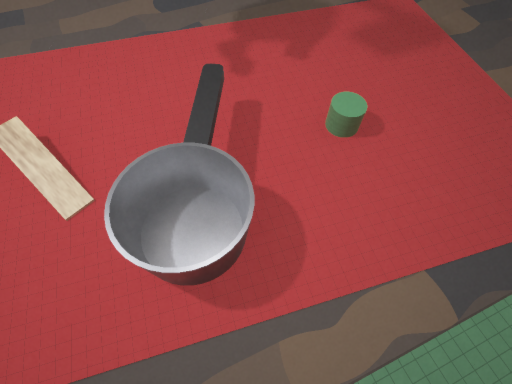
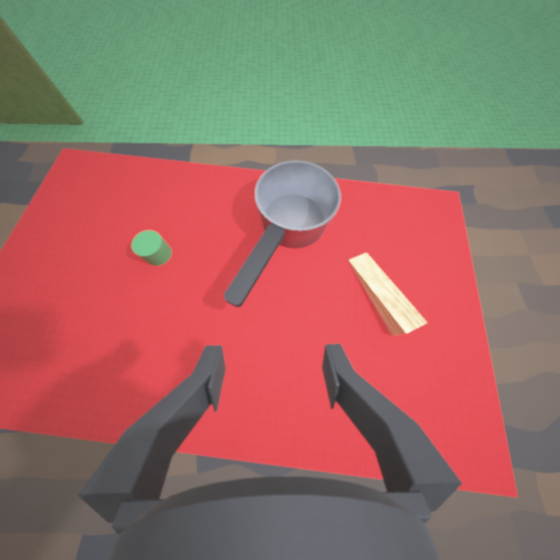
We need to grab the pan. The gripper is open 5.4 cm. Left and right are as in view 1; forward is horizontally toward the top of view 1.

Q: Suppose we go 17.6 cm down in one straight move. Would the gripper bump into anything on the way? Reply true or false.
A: true
